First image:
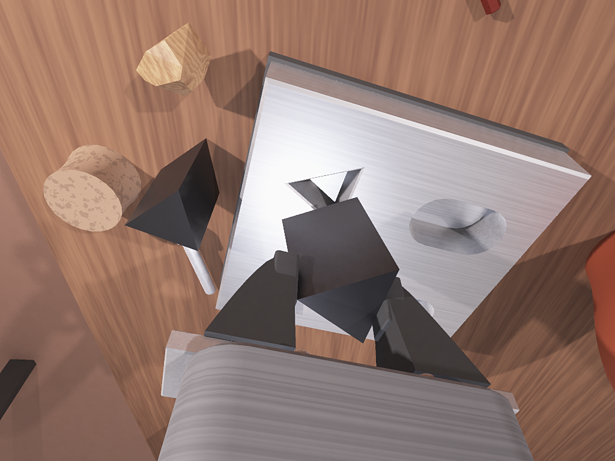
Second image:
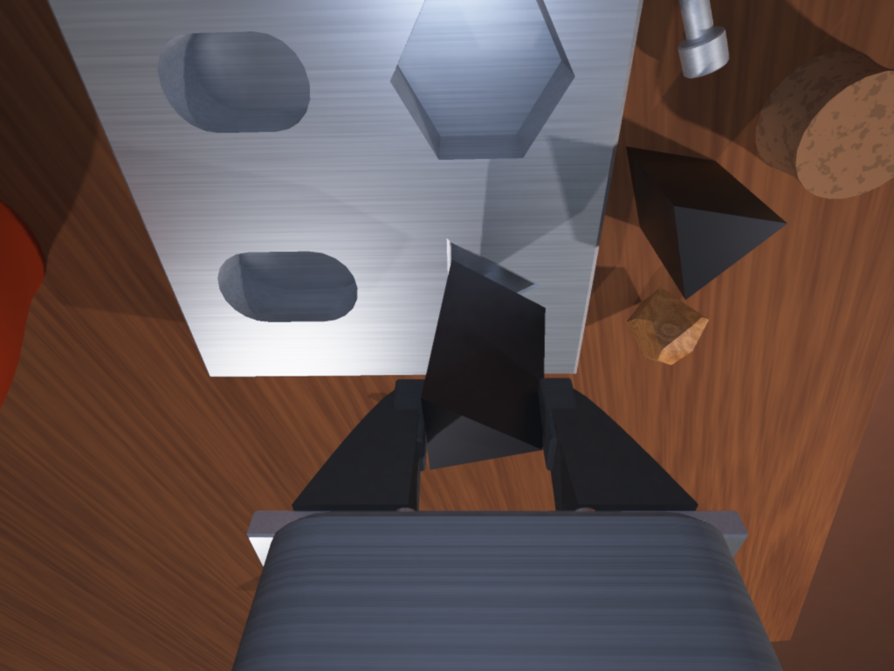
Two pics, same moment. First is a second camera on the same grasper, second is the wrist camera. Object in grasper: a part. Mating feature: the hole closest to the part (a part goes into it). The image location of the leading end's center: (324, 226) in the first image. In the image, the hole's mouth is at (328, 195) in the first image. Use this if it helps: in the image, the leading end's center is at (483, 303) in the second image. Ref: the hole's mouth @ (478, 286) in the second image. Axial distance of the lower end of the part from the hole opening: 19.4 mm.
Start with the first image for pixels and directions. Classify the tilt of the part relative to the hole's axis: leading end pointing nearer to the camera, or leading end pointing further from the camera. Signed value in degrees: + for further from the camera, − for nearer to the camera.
5.6
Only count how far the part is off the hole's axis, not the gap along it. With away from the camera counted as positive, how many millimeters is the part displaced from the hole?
5 mm
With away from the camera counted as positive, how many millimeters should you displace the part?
-5 mm
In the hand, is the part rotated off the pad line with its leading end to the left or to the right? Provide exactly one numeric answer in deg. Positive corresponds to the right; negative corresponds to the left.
-7.7
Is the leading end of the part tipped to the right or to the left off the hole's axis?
left
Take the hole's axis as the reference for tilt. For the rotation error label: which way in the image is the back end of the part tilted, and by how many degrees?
Right, 10.2°
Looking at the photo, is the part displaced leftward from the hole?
Yes
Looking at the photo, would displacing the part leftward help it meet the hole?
No
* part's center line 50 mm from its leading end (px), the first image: (350, 297)
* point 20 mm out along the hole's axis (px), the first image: (329, 218)
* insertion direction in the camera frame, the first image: [0.02, -0.62, 0.79]
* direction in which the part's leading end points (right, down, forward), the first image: [-0.15, -0.52, 0.84]
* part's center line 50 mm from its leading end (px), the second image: (465, 428)
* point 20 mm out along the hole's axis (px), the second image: (480, 317)
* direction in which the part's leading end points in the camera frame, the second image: [0.14, -0.72, 0.67]
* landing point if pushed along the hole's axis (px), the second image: (481, 273)
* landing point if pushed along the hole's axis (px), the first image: (323, 203)
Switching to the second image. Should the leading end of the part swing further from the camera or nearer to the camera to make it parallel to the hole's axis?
further
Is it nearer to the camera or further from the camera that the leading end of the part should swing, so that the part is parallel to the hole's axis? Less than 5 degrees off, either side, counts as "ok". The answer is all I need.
further
